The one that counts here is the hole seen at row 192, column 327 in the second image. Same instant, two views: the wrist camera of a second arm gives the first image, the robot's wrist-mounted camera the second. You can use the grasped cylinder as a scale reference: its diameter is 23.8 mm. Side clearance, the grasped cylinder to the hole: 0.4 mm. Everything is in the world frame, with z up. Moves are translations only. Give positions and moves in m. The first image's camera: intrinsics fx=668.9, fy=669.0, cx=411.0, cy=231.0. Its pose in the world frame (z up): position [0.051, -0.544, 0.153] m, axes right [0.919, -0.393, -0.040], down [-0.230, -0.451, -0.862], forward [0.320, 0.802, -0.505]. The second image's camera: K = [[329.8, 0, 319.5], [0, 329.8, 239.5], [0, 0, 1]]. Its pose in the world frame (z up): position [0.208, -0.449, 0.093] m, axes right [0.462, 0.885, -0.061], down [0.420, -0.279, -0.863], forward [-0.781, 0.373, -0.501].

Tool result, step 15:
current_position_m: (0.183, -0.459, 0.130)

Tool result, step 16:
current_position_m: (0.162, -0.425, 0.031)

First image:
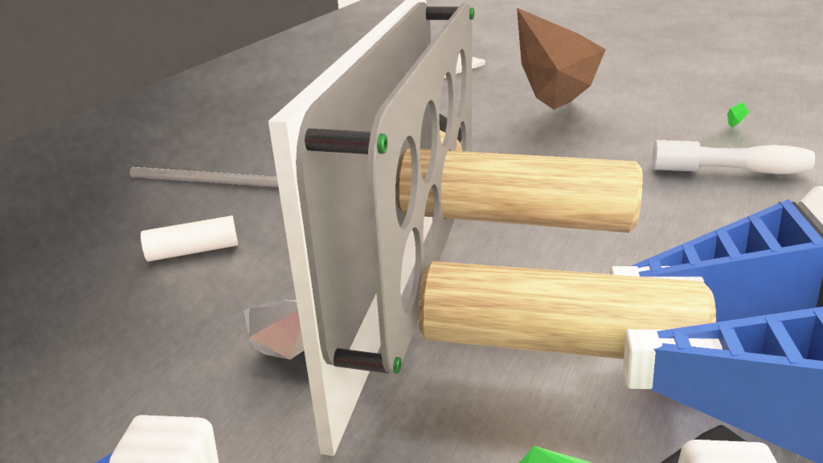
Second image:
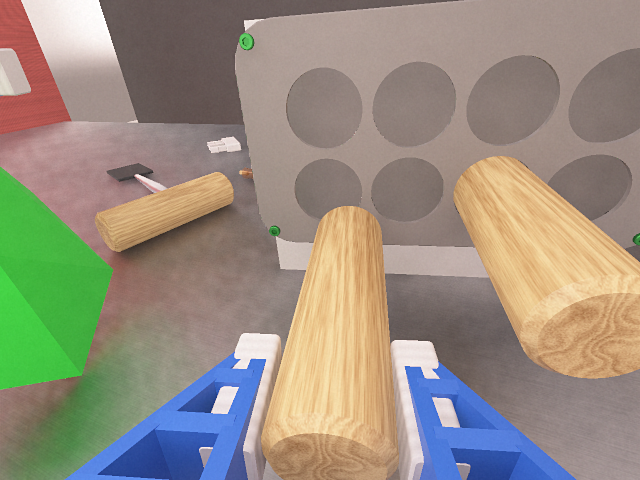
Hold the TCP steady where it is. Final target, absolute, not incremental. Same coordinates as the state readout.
(0.162, -0.425, 0.031)
